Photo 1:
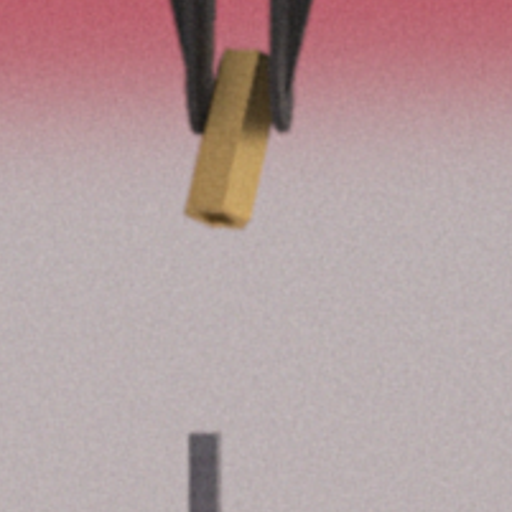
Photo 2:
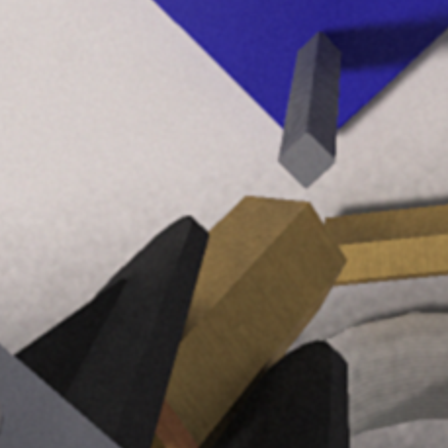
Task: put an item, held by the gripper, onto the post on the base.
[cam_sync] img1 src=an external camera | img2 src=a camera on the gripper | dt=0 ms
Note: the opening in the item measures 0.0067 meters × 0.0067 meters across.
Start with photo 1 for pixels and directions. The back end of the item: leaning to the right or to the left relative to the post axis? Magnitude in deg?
13 degrees right
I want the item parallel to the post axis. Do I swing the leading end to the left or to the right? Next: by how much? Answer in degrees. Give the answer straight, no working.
13 degrees right
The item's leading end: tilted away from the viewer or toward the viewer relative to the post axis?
toward
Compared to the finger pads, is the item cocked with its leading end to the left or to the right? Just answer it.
left
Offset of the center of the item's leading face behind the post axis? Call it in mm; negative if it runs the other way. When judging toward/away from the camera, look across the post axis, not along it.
-3
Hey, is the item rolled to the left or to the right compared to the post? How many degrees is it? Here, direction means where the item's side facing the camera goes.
10 degrees left
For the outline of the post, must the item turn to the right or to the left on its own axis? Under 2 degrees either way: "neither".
right
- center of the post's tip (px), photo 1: (204, 431)
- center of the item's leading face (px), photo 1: (216, 218)
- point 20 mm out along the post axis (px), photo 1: (203, 341)
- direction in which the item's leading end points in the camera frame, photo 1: [-0.24, 0.95, -0.18]
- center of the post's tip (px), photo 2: (306, 161)
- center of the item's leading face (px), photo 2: (284, 251)
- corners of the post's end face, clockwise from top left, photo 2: (276, 160), (307, 131), (337, 161), (306, 189)
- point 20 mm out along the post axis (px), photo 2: (301, 205)
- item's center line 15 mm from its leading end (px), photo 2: (226, 315)
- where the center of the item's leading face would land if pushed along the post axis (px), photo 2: (300, 134)
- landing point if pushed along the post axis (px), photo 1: (218, 432)
